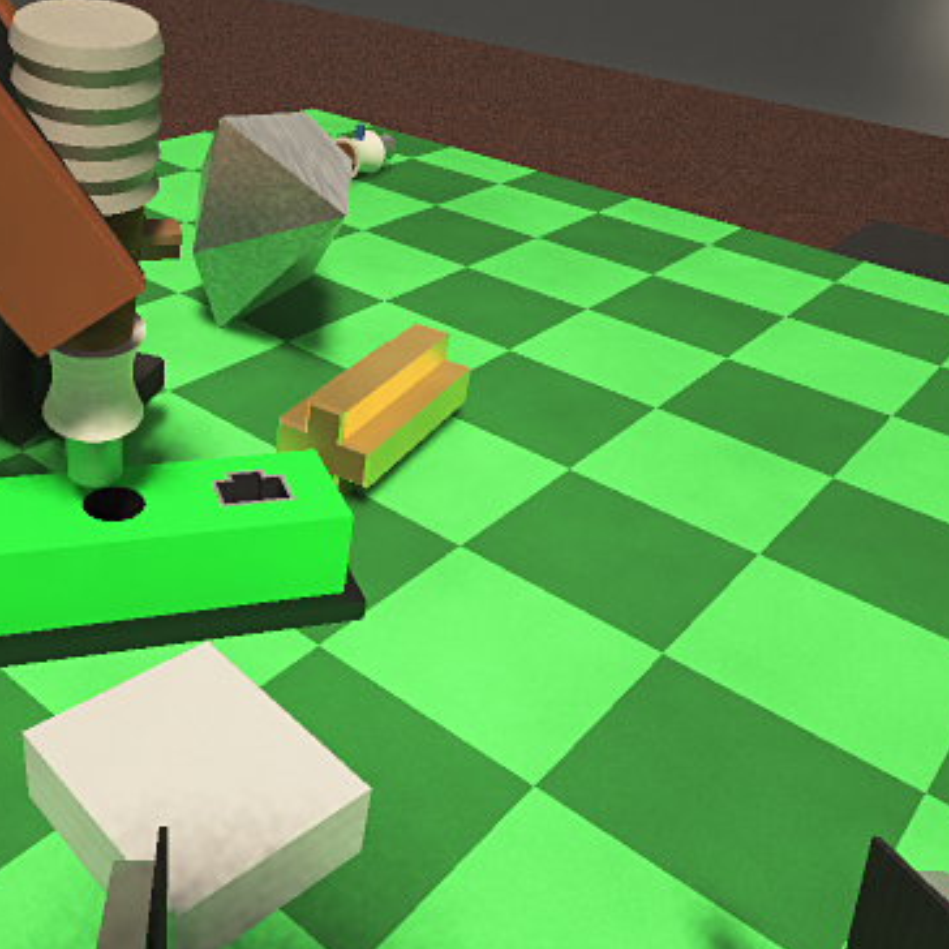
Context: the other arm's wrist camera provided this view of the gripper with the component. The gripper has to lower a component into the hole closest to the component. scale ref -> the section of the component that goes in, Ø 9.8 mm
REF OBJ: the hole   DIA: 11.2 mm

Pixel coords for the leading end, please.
(94, 469)

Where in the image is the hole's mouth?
(113, 503)

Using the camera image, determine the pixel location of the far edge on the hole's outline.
(113, 486)

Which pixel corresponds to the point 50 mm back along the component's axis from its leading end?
(89, 201)

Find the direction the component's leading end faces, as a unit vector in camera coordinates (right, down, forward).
[-0.09, 0.72, 0.69]

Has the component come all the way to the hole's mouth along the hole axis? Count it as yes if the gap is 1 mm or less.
No

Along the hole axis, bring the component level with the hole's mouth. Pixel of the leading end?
(96, 503)

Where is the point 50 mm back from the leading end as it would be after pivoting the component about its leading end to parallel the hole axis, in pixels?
(81, 179)

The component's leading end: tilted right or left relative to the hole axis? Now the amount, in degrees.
Left, 1 deg

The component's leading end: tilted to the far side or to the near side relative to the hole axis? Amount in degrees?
Far side, 9 deg

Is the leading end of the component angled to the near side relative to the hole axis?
No
